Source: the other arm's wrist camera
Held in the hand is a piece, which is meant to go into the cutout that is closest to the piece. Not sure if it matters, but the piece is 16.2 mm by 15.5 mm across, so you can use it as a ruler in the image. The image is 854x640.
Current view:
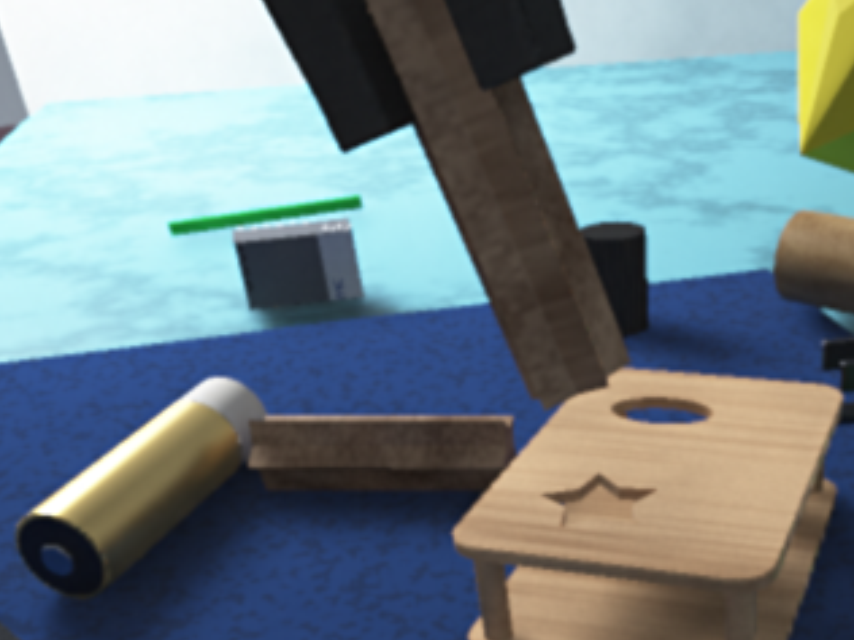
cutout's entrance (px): (598, 500)
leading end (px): (579, 386)
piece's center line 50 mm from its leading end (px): (428, 18)
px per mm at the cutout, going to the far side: 2.7
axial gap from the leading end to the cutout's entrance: 24.5 mm
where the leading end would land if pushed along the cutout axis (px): (590, 532)

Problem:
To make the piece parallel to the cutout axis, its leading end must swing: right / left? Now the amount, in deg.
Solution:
left, 19 deg

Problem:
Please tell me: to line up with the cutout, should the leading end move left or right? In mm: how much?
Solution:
right, 1.7 mm

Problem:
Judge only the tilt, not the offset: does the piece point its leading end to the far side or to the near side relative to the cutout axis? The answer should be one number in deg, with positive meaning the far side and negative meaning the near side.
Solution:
-8

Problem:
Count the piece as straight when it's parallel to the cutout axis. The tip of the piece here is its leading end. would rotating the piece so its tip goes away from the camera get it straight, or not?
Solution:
yes

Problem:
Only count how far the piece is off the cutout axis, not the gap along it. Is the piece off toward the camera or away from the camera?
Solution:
toward the camera

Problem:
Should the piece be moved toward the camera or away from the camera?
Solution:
away from the camera
